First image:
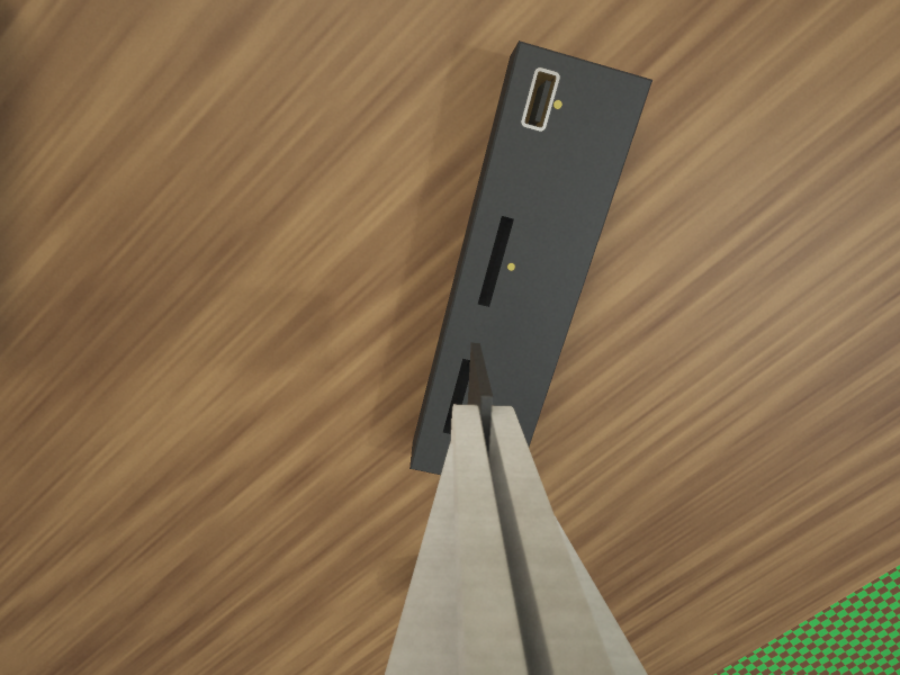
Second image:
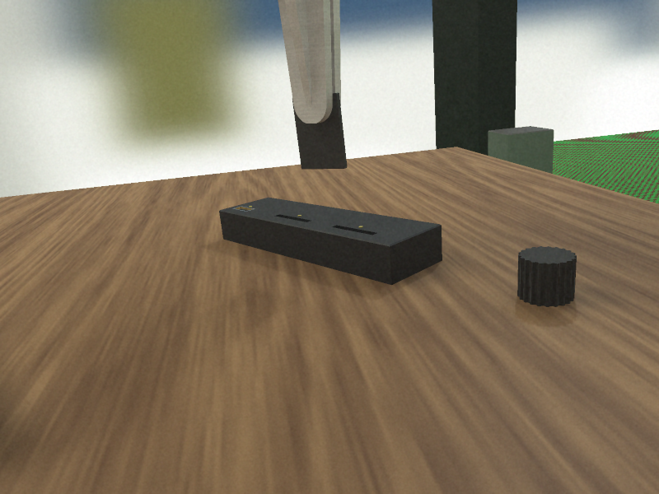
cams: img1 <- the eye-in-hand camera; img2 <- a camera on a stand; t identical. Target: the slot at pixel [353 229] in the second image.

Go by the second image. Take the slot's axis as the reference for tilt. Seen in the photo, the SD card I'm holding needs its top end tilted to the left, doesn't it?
No
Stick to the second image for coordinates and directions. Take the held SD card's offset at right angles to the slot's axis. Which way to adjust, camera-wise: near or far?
Near.
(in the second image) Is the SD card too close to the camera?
No.
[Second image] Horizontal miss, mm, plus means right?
-11.2 mm
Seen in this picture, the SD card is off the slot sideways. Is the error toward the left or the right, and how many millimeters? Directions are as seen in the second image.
Toward the left, 11.2 mm
